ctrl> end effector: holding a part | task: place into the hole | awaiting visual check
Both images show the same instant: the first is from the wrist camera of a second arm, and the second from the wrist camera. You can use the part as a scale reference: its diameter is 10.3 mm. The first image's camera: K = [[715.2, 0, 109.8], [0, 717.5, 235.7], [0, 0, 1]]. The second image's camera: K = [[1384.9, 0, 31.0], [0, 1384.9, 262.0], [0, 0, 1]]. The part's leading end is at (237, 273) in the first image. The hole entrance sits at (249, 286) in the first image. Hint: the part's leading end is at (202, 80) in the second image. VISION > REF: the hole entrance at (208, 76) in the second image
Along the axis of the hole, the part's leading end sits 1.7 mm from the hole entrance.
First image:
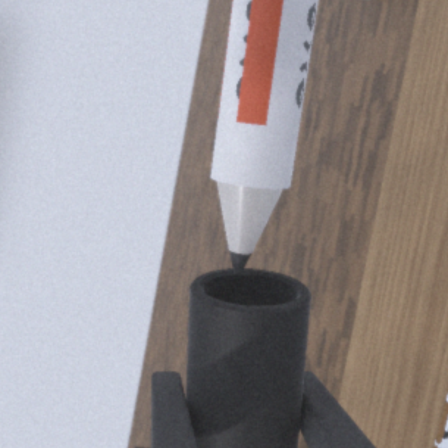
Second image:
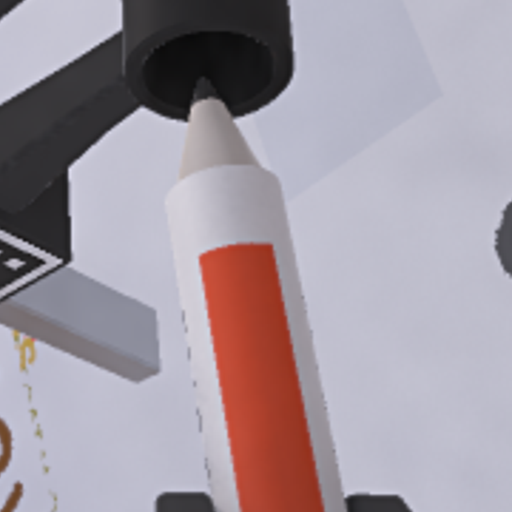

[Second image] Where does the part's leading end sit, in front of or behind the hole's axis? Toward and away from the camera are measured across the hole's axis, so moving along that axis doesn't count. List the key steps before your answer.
The second image: leading end at (202, 80), hole at (208, 76)
The first image: leading end at (237, 273), hole at (249, 286)
Let g be the gap along the axis, d the offset away from the second image's camera, and s the offset to the right in the second image
s ≈ -0.6 mm
In the second image it looks 0.4 mm out along the axis: 0.8 g + 0.6 d = 0.4
In the first image it looks -1.7 mm across the axis (right is positive): 0.88 d + 0.47 s = -1.7
Solving: g = 1.7 mm, d = -1.6 mm
Answer: in front
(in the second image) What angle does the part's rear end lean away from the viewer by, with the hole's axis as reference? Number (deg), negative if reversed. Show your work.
If it were straight, the part would be seen about 53° from end-on
It's seen about 55° from end-on
Its rear end leans 55 - 53 = 2° away from the viewer, so its leading end points toward the viewer
Answer: 2
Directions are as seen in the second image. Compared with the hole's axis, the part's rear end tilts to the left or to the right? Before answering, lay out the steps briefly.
Leading end at (202, 80)
30 mm back along its center line: (255, 375)
If it were straight, that would be at (218, 373)
The difference has a component of 37.1 px to the right
At about 12.2 px/mm, that's 37.1 / 12.2 = 3.0 mm
Its rear end leans asin(3.0 / 30) = 6° that way, so its leading end points to the left
Answer: right
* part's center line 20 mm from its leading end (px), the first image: (258, 124)
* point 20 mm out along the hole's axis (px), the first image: (258, 139)
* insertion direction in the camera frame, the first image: [0.00, 0.96, 0.29]
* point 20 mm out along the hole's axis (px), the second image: (218, 259)
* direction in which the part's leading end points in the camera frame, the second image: [-0.09, -0.88, 0.47]
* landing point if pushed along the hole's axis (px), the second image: (201, 65)
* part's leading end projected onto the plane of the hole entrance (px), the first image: (236, 285)
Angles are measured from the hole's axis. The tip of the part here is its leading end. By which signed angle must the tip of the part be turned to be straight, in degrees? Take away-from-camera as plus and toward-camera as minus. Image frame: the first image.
+4°
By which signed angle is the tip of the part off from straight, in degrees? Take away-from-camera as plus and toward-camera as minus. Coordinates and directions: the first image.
-4°
